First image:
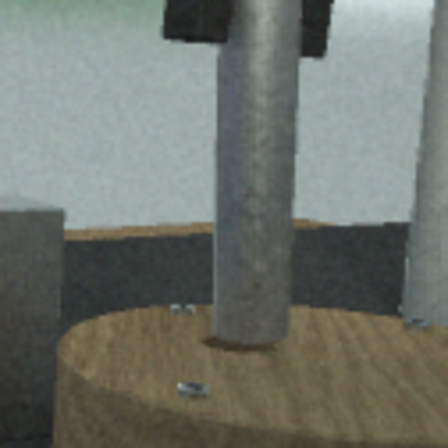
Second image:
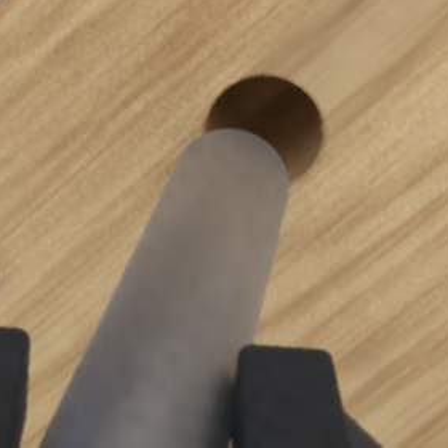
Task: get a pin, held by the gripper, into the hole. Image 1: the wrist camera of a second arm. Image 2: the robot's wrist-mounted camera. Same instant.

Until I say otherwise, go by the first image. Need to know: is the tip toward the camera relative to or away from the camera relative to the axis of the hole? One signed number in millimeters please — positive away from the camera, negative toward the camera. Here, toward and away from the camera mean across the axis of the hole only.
-5.9

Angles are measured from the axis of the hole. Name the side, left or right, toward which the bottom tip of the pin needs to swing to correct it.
left

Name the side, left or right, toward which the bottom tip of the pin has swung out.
right

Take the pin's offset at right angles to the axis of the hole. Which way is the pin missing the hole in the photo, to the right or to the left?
It's missing it to the right.

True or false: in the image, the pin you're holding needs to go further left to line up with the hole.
True

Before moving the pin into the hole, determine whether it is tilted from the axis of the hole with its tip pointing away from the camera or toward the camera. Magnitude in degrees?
Away, 4°

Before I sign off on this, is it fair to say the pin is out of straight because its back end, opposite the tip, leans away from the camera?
No

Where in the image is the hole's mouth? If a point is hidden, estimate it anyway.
[239, 343]

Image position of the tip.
[250, 337]

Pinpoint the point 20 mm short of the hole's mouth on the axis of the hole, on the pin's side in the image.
[248, 232]

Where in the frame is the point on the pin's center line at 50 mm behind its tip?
[258, 42]

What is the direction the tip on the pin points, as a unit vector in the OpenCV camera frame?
[0.03, 0.96, 0.28]

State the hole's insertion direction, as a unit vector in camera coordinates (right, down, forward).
[-0.04, 0.97, 0.23]

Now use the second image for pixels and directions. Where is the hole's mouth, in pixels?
[264, 133]

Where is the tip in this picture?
[231, 181]

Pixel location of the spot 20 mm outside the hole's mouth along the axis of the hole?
[261, 197]

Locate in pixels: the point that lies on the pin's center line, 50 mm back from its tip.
[151, 406]

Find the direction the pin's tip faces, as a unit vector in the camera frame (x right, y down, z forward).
[0.16, -0.24, 0.96]

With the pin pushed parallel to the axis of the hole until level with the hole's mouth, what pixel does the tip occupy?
[232, 173]

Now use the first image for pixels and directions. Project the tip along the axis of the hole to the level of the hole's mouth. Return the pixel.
[248, 351]

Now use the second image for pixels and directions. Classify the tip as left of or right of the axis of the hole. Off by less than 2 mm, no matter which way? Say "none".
Left
